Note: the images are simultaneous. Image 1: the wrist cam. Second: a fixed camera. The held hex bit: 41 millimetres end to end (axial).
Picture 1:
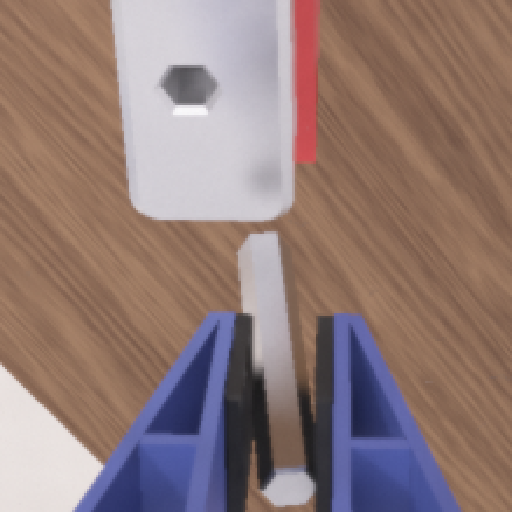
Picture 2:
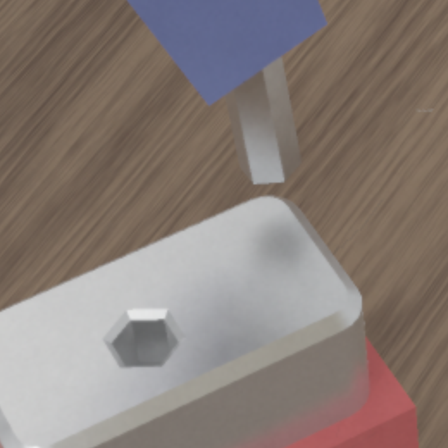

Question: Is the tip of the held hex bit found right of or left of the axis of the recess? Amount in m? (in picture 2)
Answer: Right, 0.0184 m
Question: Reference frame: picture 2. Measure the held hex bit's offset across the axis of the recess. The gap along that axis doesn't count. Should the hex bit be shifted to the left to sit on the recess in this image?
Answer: Yes
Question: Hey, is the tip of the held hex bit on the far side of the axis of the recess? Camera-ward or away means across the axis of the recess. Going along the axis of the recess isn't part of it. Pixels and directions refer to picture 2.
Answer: Yes
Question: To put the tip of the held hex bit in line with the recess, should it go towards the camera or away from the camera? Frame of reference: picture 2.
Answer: Towards
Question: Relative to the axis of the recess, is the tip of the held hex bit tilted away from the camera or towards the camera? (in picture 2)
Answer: Towards
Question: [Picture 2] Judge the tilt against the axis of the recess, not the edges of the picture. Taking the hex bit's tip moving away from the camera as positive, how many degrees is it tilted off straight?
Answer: -7°
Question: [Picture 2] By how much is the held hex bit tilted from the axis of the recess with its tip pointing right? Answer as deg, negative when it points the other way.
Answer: 3
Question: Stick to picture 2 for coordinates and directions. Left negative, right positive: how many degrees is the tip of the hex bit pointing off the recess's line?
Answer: 3°
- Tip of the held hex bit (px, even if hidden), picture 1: (264, 248)
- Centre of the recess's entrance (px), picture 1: (188, 90)
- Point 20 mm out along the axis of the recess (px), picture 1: (174, 185)
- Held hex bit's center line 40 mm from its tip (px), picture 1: (289, 481)
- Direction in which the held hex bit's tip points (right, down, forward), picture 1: [-0.08, -0.50, 0.86]
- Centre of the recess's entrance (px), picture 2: (144, 338)
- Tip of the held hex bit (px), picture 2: (271, 167)
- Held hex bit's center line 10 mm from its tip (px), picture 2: (258, 105)
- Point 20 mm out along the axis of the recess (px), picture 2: (121, 228)
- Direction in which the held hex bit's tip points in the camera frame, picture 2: [0.13, 0.75, 0.64]
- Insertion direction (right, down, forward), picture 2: [0.06, 0.69, 0.73]
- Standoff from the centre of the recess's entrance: 0.0070 m
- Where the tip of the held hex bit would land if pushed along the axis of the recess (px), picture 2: (276, 205)
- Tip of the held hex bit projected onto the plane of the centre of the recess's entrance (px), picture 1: (266, 214)
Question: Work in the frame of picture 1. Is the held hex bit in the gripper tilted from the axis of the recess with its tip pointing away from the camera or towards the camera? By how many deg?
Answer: Away, 1°
